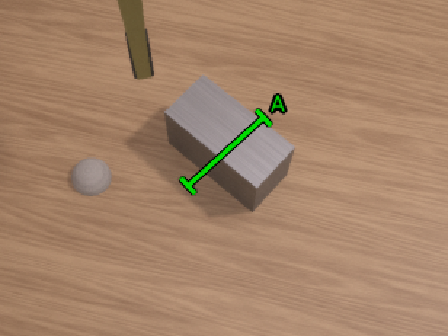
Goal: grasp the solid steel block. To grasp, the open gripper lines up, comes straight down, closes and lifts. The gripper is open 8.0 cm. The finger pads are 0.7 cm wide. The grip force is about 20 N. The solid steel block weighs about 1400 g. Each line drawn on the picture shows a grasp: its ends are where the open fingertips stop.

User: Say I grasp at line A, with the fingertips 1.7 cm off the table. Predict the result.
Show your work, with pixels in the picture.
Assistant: Open fingertips: [188, 185] and [263, 117]
Way in: clear.
The fingers overlap it by 3.6 cm from their tips.
Width at the pads: 4.1 cm
Once gripped, the pads press on it head-on.
Weight: about 1400 g
Center of mass: [228, 144], 0.1 cm horizontally from the middle of where it's gripped
The pads can hold that.
Answer: It's held firmly, and lifts cleanly.
